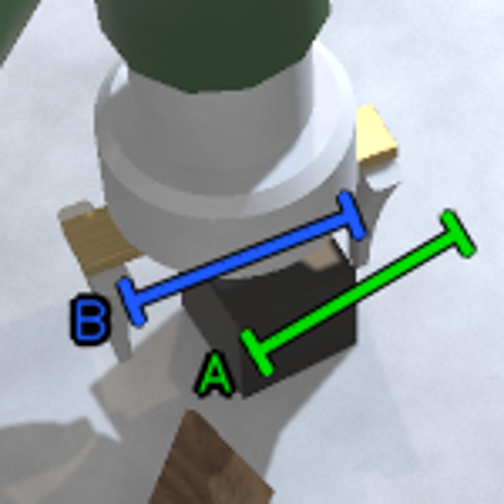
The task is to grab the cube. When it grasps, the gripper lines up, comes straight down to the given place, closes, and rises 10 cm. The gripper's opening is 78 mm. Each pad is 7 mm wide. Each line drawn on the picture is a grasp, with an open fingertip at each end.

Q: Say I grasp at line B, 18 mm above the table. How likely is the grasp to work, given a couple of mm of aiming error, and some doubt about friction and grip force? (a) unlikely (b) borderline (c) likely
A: c
